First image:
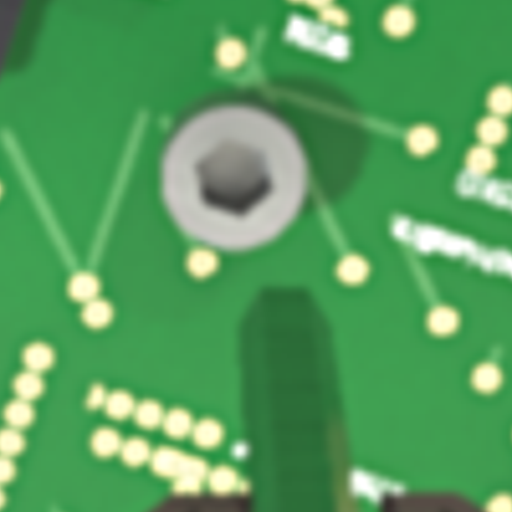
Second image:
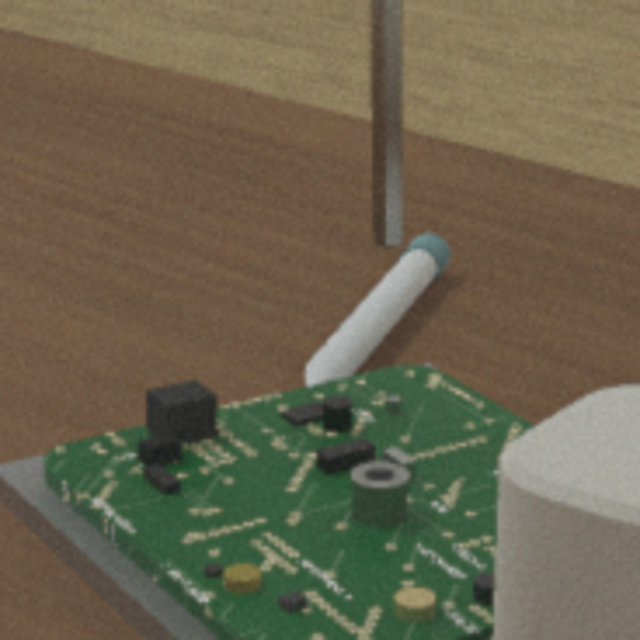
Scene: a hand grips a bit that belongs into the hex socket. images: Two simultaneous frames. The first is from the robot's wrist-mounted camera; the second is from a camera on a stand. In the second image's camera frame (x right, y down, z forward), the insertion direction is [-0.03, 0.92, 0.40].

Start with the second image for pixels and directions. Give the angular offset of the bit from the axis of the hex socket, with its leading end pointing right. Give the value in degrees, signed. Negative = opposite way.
1.3
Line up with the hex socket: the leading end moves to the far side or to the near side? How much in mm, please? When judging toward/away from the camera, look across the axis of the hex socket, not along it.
1 mm to the far side
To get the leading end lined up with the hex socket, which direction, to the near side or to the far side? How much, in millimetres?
1 mm to the far side
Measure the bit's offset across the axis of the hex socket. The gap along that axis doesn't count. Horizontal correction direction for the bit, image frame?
left
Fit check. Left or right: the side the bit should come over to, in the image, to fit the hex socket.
Left
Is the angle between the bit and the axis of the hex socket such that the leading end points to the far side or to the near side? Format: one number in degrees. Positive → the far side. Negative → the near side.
-0.4
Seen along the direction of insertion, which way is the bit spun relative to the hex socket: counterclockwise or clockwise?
It's spun counterclockwise.
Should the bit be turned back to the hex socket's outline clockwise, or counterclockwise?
clockwise
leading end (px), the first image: (284, 324)
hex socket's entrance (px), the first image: (234, 178)
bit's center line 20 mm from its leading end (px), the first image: (293, 412)
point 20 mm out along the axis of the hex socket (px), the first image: (243, 235)
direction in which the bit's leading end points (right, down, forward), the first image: [0.00, -0.29, 0.96]
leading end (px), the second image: (389, 242)
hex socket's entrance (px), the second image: (380, 474)
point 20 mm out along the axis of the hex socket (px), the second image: (381, 371)
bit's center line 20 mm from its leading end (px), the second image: (387, 127)
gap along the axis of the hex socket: 44 mm
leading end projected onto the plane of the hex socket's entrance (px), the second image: (385, 477)
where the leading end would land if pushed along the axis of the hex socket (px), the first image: (256, 183)
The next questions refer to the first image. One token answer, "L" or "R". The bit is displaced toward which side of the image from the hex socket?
R
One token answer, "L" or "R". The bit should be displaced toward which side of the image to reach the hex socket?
L
